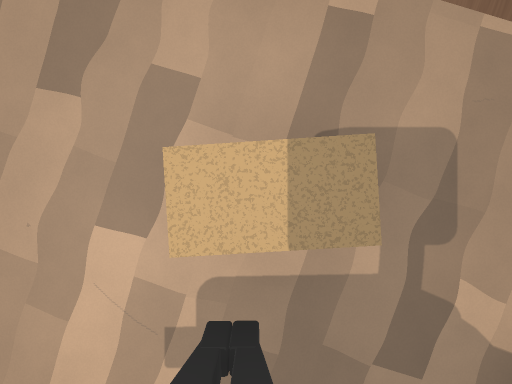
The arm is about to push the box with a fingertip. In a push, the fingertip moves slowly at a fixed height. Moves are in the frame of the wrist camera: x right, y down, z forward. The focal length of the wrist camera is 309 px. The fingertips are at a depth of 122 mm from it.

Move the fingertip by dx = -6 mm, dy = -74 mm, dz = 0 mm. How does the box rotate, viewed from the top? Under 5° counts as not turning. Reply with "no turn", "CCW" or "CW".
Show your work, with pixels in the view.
The push goes from [233, 333] to [218, 145].
In the view, it goes mostly up.
The center of mass is at [269, 194].
The push's line passes left of the center of mass.
Pushing up, left of the center of mass, turns it clockwise.
Answer: CW
